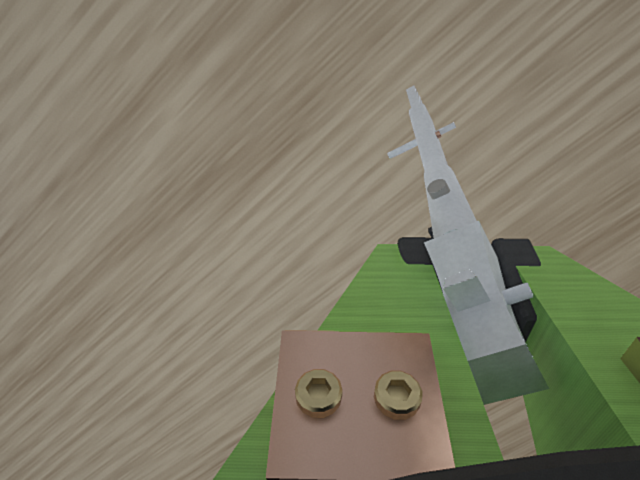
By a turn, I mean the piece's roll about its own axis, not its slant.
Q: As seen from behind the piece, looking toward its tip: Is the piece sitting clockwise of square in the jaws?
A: No
